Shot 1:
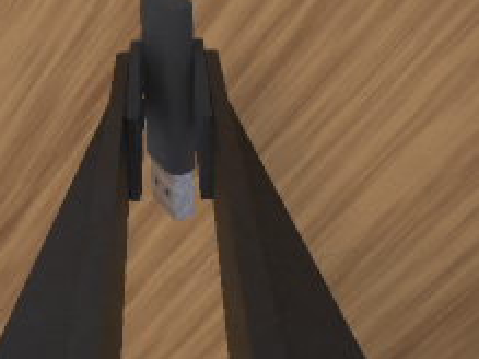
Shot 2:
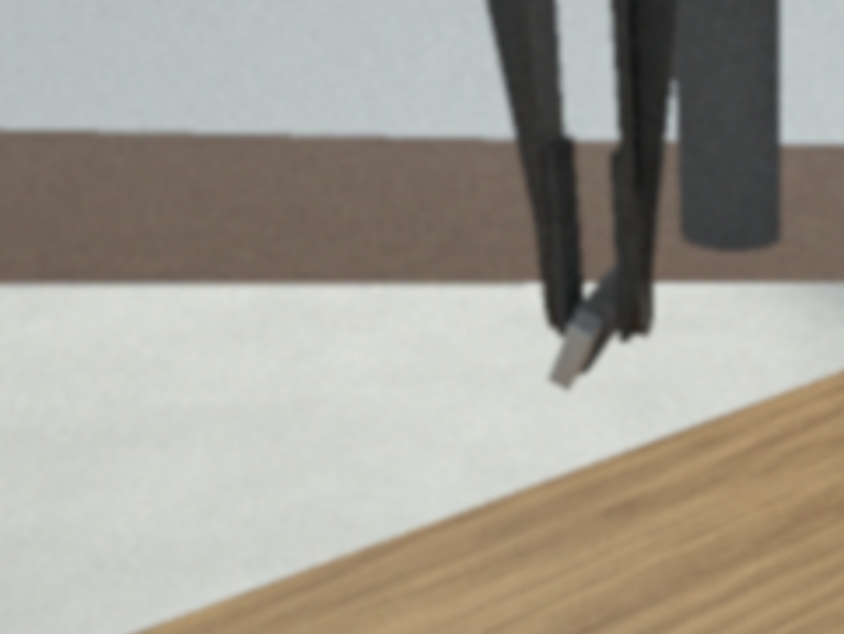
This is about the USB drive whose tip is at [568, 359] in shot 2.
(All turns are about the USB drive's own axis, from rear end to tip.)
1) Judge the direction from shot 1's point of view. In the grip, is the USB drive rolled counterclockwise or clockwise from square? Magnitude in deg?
Counterclockwise, 26 degrees

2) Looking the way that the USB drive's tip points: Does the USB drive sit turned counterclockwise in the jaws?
Yes

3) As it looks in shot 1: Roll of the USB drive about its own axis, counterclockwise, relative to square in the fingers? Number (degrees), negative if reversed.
26
